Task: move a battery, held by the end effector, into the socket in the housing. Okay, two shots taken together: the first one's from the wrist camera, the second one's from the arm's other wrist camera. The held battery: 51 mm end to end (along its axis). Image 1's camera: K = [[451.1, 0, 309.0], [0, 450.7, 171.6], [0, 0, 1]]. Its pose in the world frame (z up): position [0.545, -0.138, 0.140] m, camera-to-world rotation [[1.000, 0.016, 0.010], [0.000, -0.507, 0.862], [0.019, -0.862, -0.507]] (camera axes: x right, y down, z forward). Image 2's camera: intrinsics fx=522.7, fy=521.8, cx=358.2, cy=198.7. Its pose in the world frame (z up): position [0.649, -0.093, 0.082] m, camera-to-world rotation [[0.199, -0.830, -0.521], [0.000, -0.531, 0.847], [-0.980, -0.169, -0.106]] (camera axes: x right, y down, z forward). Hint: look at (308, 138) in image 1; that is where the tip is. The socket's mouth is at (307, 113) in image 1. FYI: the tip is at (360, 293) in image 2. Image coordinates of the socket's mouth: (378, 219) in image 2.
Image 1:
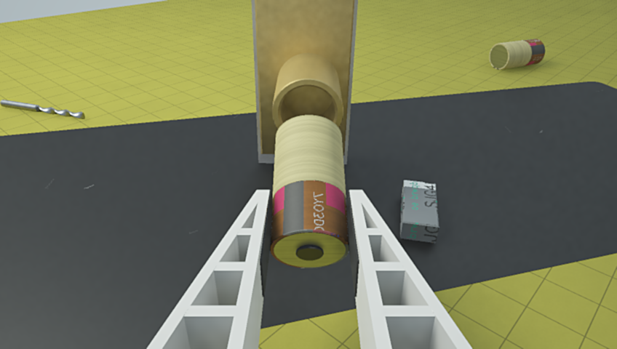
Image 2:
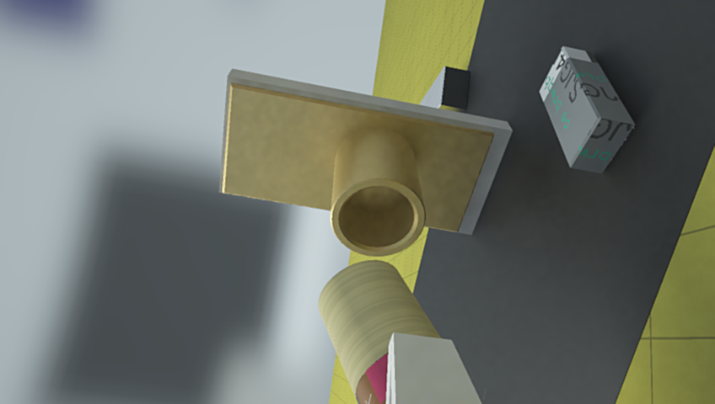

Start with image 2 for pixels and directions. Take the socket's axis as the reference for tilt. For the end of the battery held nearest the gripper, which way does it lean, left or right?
right

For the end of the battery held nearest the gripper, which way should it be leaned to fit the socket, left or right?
left

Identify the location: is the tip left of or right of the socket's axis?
left

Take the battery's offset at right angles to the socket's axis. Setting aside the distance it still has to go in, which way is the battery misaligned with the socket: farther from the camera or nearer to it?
Nearer

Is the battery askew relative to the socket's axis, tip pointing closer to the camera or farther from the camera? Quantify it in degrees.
closer, 4°

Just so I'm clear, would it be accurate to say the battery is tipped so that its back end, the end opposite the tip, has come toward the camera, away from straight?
No
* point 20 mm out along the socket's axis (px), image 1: (307, 131)
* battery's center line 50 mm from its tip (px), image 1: (309, 251)
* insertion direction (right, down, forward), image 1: [0.00, -0.51, 0.86]
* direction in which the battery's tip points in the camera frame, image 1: [-0.01, -0.78, 0.62]
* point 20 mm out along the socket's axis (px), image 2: (380, 254)
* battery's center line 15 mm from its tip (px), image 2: (379, 331)
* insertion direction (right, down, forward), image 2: [0.00, -0.53, 0.85]
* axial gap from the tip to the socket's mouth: 40.8 mm
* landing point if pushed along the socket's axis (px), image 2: (359, 215)
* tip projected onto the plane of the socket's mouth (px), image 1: (308, 99)
